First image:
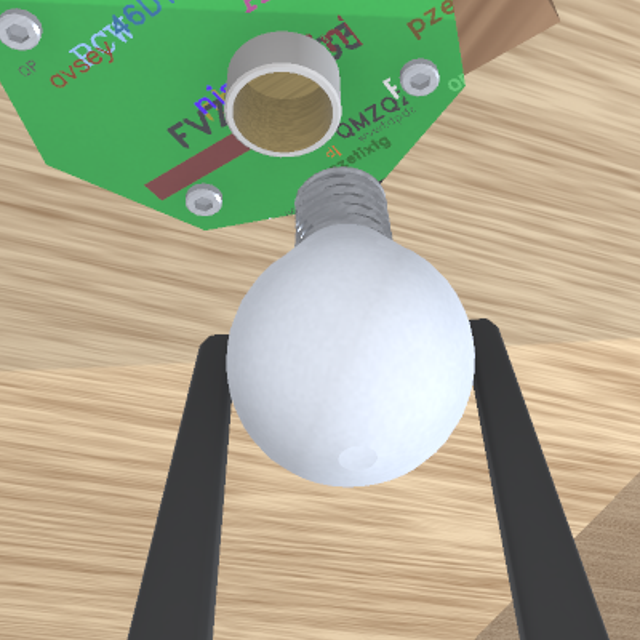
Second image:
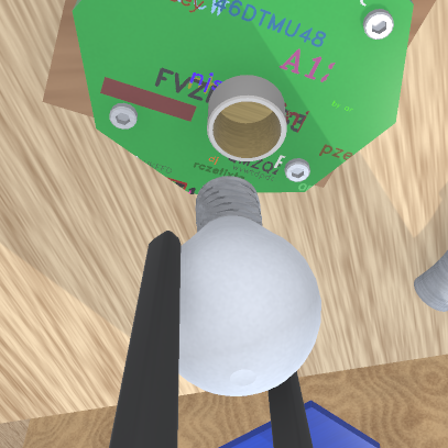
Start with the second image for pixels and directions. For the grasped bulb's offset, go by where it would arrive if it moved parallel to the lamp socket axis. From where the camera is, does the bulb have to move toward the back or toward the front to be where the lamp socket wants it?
front

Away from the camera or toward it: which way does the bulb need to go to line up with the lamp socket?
toward

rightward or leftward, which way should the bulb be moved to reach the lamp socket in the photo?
rightward

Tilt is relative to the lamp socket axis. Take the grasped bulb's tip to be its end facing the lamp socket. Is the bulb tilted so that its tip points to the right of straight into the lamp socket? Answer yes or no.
no

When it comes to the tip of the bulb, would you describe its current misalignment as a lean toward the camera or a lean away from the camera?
Away

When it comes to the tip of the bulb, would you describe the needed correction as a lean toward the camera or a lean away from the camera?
Toward

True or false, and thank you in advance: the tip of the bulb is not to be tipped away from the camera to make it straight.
True
